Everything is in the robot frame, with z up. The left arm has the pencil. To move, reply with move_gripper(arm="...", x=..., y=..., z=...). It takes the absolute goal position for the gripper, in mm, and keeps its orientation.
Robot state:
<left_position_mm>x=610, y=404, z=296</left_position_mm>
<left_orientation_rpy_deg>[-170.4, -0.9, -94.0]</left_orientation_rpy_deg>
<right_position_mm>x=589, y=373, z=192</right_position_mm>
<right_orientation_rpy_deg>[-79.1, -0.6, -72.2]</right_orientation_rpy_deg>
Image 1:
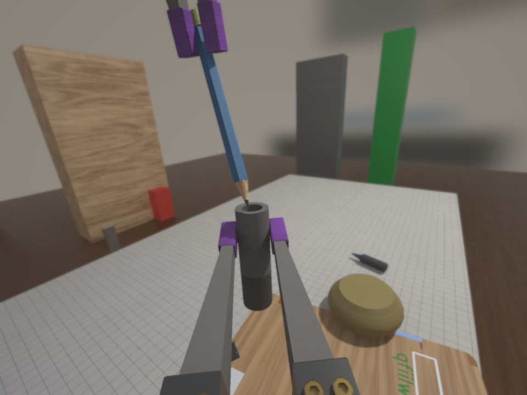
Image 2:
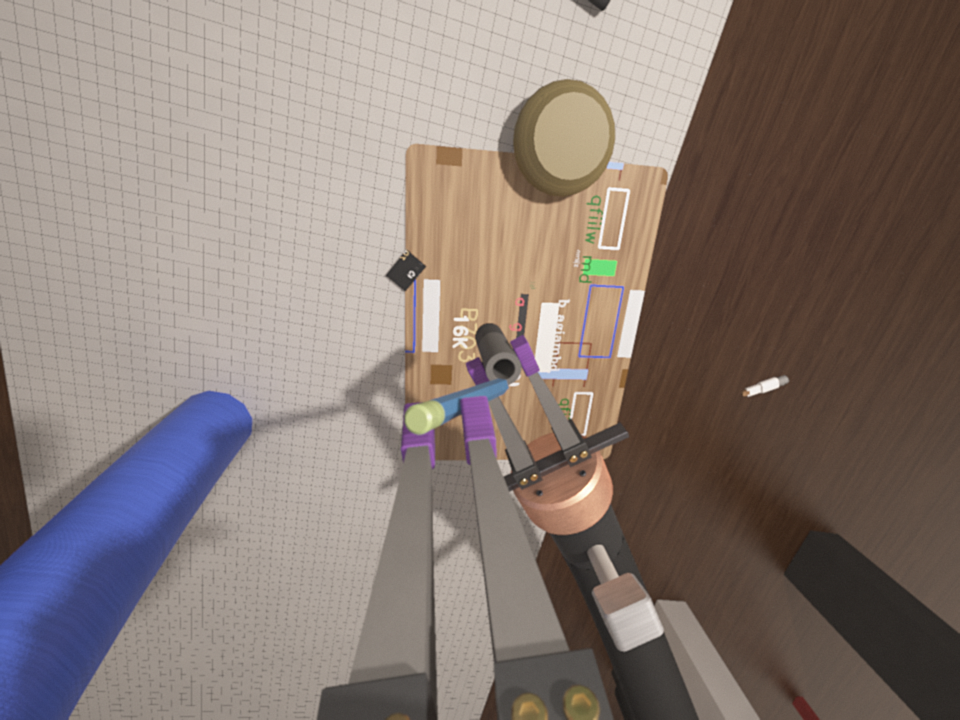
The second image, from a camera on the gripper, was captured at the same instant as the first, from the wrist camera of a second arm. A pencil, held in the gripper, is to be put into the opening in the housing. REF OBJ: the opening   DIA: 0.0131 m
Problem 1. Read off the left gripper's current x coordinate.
610
